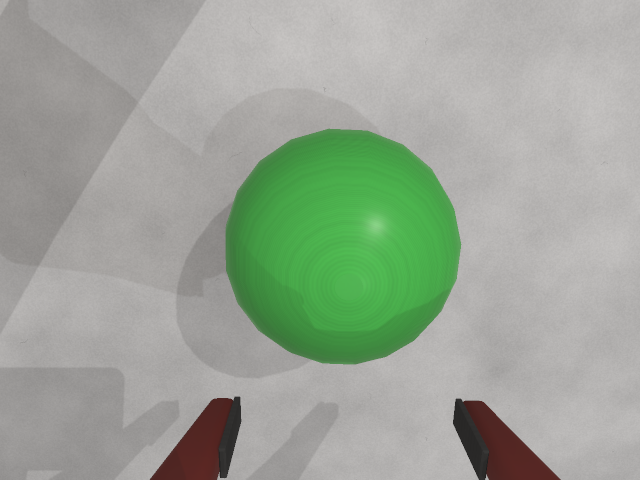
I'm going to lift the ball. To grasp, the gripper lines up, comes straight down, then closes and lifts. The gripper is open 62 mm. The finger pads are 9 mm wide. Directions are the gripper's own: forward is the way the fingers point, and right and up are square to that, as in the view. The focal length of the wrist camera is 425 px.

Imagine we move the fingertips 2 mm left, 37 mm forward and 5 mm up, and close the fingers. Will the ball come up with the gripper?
No
